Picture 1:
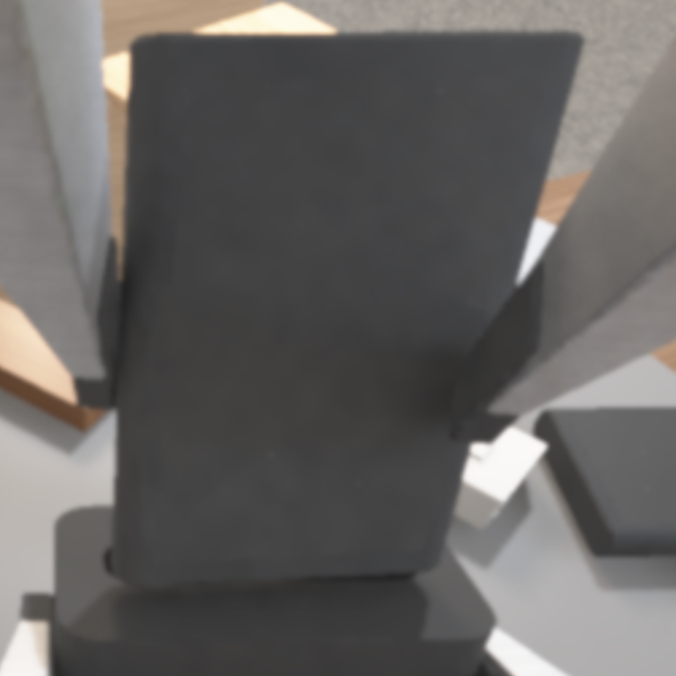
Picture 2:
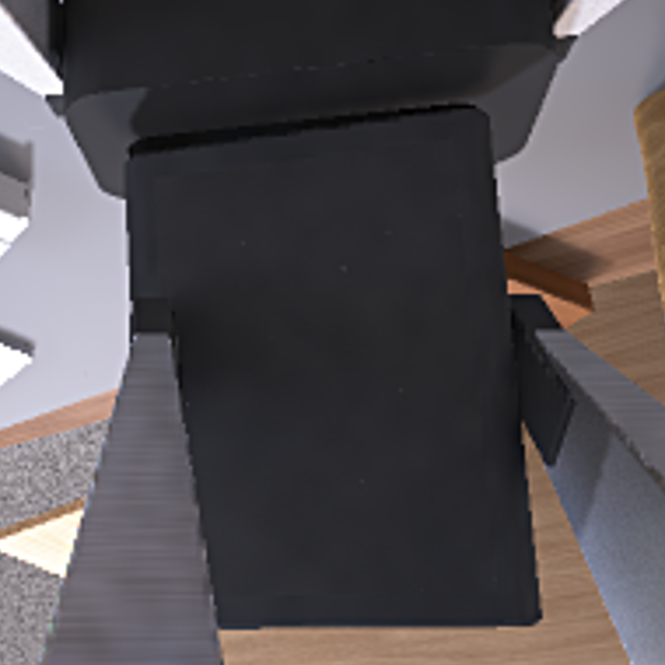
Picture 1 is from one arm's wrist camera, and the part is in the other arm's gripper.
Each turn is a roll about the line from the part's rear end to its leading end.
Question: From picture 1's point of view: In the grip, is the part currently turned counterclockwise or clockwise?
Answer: Counterclockwise

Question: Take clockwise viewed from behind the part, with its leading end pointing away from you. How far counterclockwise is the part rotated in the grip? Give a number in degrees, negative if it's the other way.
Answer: 17

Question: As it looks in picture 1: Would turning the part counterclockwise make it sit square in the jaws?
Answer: No
